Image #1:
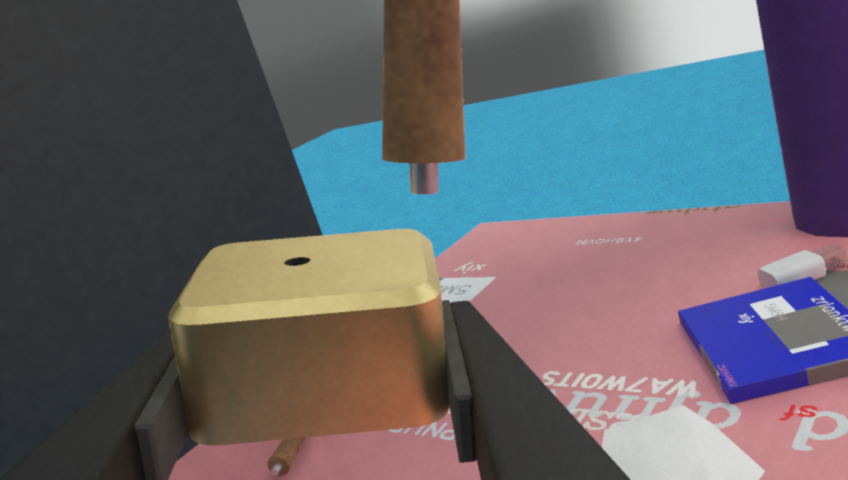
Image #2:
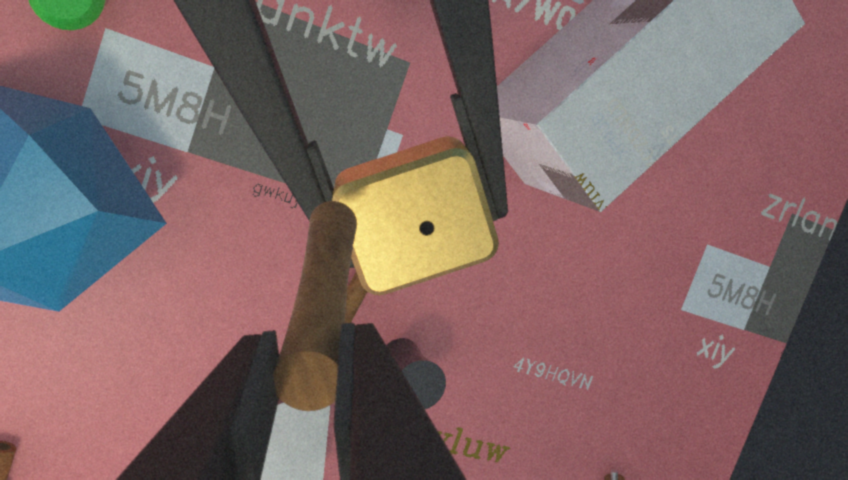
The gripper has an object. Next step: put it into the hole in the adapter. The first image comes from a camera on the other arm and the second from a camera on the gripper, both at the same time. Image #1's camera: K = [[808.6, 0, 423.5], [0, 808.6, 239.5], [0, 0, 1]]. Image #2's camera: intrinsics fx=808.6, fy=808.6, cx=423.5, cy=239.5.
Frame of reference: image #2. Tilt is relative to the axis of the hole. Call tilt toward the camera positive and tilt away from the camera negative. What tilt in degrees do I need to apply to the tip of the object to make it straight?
-6°
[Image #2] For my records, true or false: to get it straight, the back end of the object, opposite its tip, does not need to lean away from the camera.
True
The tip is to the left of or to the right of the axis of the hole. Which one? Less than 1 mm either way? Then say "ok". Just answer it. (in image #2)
Left
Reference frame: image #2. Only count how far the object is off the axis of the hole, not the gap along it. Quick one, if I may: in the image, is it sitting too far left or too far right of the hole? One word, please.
left
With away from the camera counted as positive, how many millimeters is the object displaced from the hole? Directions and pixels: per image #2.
-9.2 mm
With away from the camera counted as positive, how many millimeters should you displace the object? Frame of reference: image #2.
9.2 mm
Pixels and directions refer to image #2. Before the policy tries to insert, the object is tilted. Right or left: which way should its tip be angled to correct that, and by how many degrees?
Left, 2 degrees
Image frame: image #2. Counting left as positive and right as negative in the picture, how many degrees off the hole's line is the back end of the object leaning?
2°
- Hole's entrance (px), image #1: x=297, y=261
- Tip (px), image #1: x=424, y=192
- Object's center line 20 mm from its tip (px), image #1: x=422, y=44
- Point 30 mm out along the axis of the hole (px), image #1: x=273, y=71
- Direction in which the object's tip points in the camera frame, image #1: [0.01, 0.98, 0.21]
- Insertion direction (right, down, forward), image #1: [0.07, 0.95, 0.31]
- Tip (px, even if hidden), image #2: x=334, y=216
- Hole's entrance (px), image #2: x=426, y=228
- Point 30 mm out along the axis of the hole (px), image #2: x=436, y=263
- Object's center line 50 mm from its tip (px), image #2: x=319, y=311
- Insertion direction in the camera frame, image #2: [-0.07, -0.29, 0.96]
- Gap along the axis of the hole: 13.3 mm
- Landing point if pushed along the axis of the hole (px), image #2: x=336, y=203
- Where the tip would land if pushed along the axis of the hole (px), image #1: x=430, y=281
